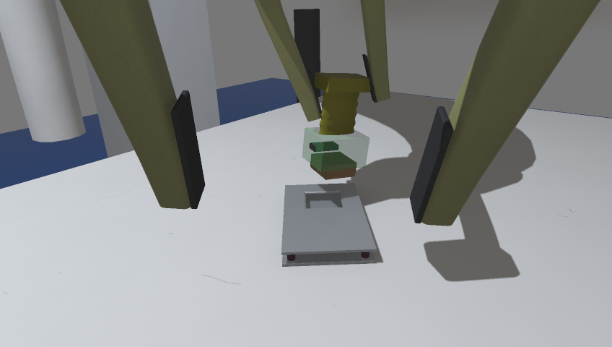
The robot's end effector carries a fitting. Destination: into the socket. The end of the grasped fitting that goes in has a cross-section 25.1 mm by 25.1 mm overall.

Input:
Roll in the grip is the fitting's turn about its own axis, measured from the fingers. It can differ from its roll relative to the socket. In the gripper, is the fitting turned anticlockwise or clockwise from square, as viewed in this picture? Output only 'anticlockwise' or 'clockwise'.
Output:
anticlockwise

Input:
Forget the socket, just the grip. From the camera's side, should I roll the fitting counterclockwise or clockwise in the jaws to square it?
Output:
clockwise

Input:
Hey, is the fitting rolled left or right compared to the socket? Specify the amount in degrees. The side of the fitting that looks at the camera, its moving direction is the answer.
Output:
24° right

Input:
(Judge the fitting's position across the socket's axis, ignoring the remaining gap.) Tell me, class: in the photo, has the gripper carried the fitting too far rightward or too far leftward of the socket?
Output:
It has carried it too far rightward.

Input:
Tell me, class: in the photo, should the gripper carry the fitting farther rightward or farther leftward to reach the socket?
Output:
It should carry it farther leftward.

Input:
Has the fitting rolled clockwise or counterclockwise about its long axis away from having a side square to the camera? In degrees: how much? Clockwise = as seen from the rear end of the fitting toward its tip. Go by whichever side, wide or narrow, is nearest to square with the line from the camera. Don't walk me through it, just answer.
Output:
32° counterclockwise

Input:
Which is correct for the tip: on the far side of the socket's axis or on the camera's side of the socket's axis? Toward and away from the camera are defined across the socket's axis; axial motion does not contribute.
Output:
Far side

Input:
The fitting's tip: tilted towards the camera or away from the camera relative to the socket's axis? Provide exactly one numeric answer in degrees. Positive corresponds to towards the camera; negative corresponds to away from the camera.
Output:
1

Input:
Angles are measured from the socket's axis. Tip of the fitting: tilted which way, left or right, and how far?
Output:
6° to the left

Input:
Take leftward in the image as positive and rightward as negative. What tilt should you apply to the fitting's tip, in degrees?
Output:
-6°
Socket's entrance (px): [323, 199]
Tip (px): [332, 172]
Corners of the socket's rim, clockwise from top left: [305, 192], [339, 191], [343, 206], [306, 208]
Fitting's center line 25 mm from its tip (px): [335, 140]
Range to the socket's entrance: 29.0 cm
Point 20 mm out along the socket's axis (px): [323, 173]
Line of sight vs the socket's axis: 63°
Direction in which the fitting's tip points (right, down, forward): [-0.08, 0.92, 0.38]
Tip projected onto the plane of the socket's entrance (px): [332, 189]
